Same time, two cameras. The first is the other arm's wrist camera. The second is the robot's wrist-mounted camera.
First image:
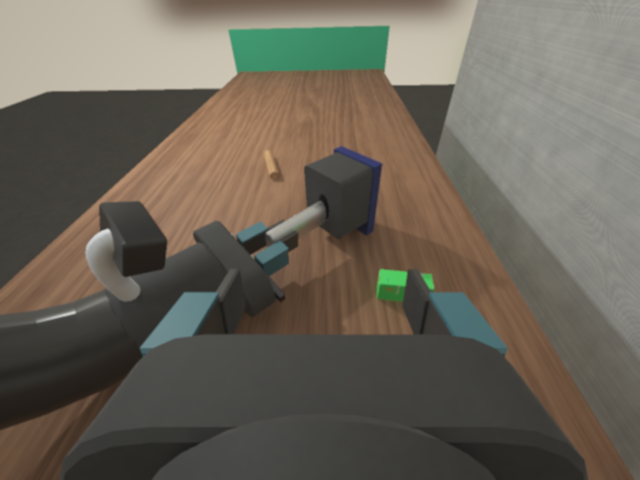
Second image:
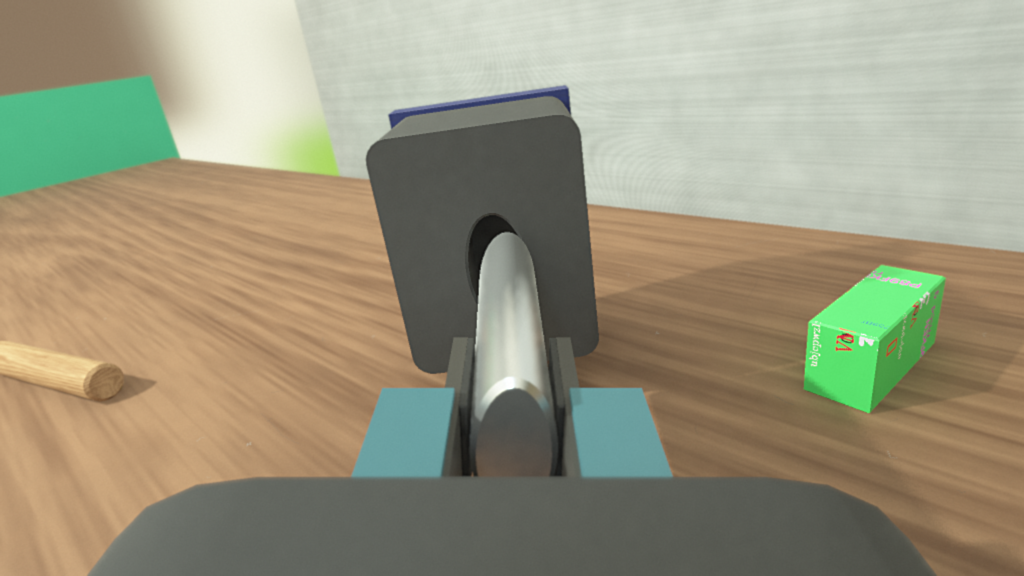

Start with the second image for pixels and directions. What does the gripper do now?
Tilt the held insert's rear end 2 deg toward the camera, pivoting on its tip. Turn it 8 deg counterclockwise, as seen from its rear end. Move the held insert 2.7 mm left and 1.9 mm toward the camera. Then push it straight in.
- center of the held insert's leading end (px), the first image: (321, 212)
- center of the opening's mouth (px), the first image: (323, 208)
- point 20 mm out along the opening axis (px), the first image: (310, 215)
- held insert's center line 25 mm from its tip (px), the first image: (304, 222)
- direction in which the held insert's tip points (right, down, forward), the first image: [0.73, -0.51, 0.46]
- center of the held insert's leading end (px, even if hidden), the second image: (507, 284)
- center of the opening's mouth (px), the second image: (498, 271)
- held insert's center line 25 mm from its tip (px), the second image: (509, 327)
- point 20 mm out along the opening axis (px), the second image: (496, 300)
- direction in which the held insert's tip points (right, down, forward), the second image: [-0.02, -0.44, 0.90]
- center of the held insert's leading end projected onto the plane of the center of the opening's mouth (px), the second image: (507, 277)
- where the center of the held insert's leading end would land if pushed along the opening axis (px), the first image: (324, 210)

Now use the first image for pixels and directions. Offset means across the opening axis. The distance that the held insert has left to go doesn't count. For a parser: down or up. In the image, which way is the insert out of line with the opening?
down

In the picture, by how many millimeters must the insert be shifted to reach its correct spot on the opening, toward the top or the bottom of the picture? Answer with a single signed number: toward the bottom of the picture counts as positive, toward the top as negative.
-3.3 mm

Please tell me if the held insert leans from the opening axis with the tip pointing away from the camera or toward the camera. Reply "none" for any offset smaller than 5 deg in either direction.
none

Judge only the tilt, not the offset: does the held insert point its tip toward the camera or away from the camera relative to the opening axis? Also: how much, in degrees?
toward, 1 deg
